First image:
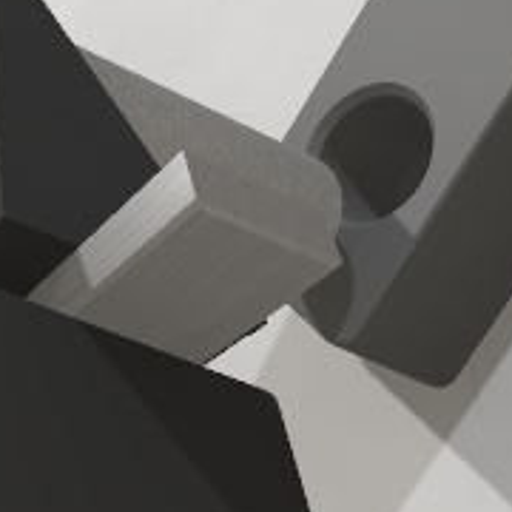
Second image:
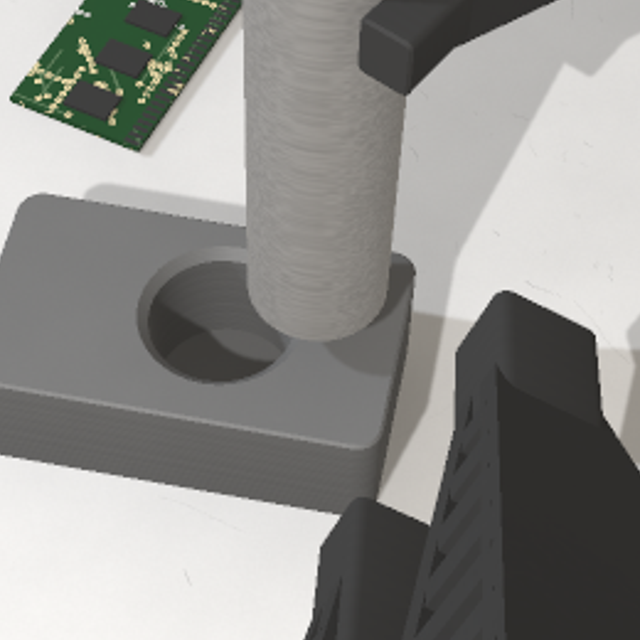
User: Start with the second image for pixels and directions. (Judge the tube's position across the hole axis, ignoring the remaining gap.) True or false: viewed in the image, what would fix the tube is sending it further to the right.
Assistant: False

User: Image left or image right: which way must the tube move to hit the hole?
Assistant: Image left
